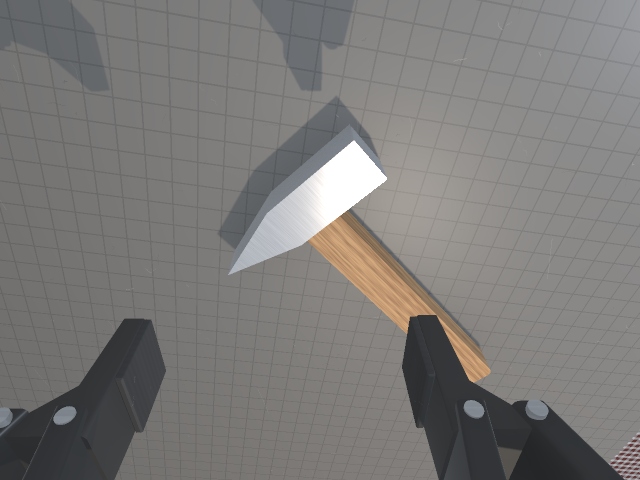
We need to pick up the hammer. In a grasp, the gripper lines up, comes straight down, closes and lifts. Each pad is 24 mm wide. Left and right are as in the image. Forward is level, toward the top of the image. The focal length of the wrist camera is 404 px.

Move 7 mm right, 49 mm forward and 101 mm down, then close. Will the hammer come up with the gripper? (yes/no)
no

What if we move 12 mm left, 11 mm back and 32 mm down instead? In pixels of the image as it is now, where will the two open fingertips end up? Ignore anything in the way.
[161, 305] and [358, 303]

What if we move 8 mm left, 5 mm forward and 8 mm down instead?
[138, 317] and [377, 314]
